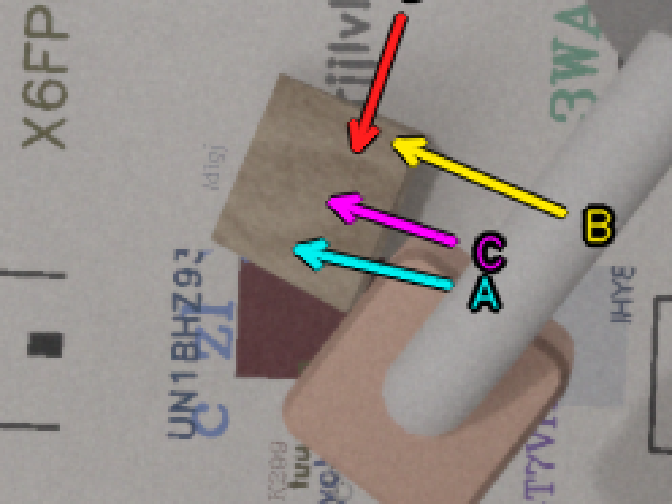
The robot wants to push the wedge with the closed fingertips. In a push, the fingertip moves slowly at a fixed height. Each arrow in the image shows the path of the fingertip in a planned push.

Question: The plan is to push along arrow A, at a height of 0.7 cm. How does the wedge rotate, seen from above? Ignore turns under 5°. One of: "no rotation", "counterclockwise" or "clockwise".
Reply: clockwise
